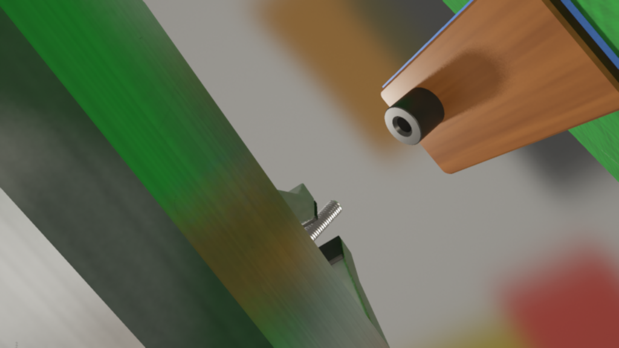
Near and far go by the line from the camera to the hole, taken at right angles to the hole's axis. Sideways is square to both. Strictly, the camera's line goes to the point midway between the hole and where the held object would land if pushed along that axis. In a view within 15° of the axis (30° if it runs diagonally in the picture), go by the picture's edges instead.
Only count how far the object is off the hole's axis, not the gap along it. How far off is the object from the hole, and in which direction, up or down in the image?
6 mm down
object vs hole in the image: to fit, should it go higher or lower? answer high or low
high
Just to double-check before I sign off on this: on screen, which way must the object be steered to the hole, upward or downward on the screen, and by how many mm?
Upward, 6 mm
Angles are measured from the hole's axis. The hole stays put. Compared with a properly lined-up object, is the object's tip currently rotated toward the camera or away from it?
The tip is rotated 11° away from the camera.
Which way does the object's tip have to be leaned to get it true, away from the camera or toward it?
Toward
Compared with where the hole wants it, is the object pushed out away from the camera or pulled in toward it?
Pushed out
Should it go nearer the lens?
Yes
